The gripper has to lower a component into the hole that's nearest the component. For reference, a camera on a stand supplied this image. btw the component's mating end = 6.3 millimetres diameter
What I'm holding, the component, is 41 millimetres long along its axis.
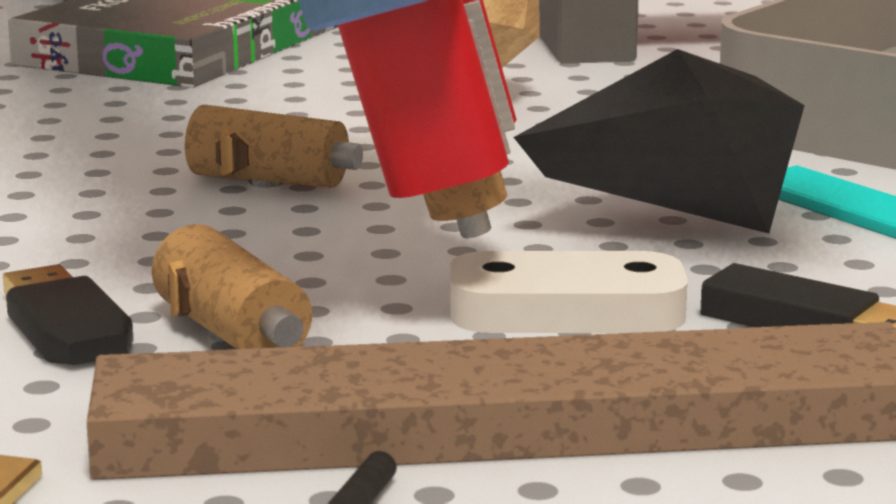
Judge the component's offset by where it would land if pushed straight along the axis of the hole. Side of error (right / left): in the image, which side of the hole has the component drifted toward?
Left
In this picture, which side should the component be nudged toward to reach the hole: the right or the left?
It should be nudged toward the right.
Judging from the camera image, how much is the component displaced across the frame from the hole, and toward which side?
4 mm toward the left
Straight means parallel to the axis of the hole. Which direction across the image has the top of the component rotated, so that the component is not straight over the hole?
Left
